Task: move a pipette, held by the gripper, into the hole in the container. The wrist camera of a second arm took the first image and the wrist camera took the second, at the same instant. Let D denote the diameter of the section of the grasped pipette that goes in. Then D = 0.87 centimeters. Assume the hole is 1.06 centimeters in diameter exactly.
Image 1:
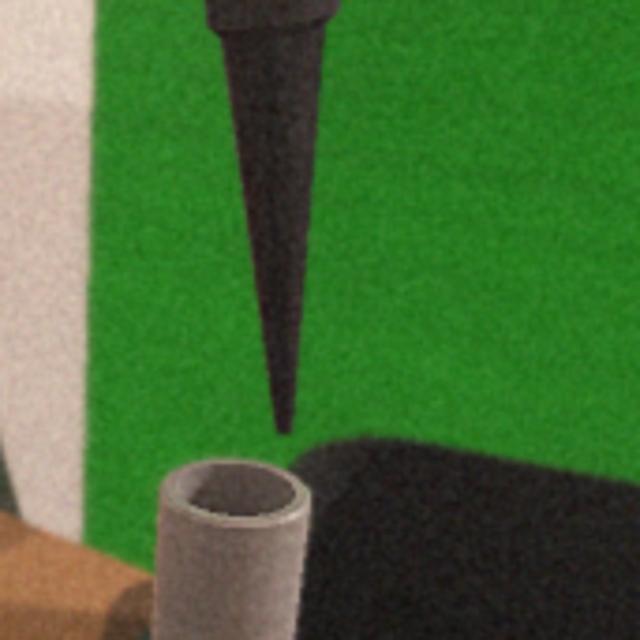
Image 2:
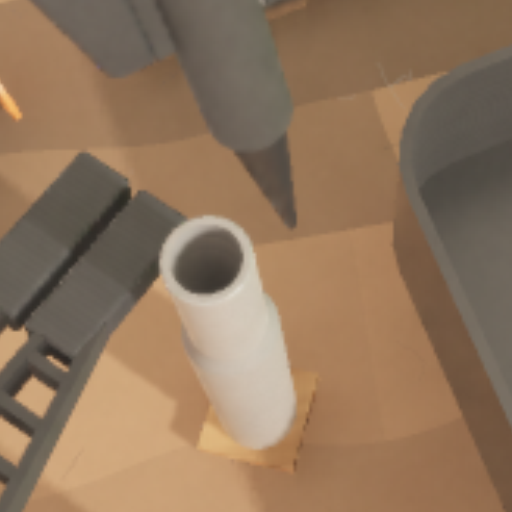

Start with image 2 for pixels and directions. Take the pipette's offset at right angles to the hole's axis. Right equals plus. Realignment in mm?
-13.1 mm

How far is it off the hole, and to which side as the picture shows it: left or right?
13.1 mm to the right

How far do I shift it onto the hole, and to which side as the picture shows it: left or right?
13.1 mm to the left

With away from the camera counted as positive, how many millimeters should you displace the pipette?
-1.9 mm

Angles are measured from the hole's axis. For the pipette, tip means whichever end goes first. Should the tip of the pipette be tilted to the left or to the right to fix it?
The tip should be tilted to the left.

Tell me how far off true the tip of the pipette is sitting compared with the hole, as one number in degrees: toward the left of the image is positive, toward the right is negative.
-4°

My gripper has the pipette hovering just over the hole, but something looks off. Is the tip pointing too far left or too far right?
Too far right.

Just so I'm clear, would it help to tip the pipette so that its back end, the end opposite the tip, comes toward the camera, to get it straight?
Yes

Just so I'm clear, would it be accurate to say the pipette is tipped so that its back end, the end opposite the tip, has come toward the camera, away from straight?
No
